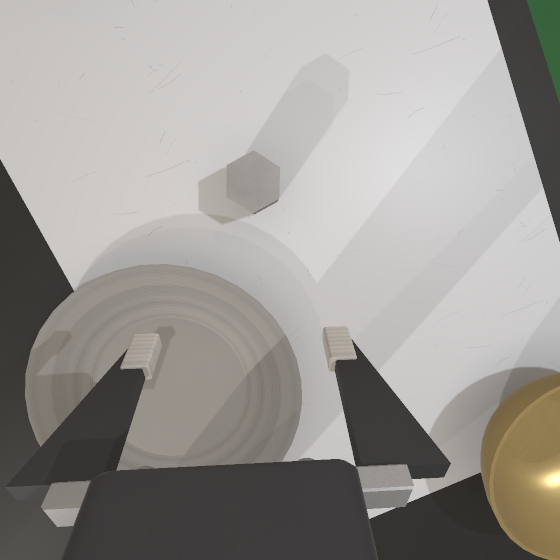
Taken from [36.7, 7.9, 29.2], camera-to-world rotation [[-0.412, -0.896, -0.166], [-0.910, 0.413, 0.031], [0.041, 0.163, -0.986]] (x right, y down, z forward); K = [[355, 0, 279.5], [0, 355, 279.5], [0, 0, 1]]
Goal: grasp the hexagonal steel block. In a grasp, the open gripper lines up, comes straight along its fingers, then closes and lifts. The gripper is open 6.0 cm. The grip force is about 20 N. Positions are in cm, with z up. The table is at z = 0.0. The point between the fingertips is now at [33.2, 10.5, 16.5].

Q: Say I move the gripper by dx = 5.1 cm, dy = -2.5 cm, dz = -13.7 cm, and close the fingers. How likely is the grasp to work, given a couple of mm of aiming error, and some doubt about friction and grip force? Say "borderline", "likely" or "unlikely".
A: borderline

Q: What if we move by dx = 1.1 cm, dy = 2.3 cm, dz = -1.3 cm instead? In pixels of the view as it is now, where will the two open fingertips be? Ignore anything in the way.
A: [106, 327] and [255, 322]

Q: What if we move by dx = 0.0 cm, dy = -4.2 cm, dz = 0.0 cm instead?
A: [264, 292] and [426, 286]

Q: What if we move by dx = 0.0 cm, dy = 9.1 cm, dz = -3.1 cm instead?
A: [2, 398] and [134, 392]

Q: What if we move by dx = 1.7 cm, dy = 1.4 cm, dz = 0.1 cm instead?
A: [102, 317] and [269, 310]
